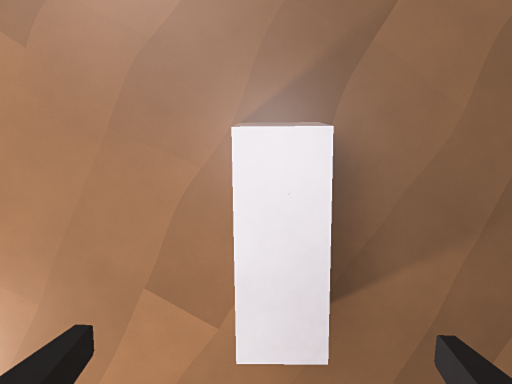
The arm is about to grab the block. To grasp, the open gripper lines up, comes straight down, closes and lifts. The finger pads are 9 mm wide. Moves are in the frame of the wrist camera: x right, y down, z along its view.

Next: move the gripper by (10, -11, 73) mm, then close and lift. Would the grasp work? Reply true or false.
false

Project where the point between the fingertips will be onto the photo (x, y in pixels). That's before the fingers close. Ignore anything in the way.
(283, 260)

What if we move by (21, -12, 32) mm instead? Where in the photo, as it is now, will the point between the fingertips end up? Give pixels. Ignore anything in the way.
(323, 275)
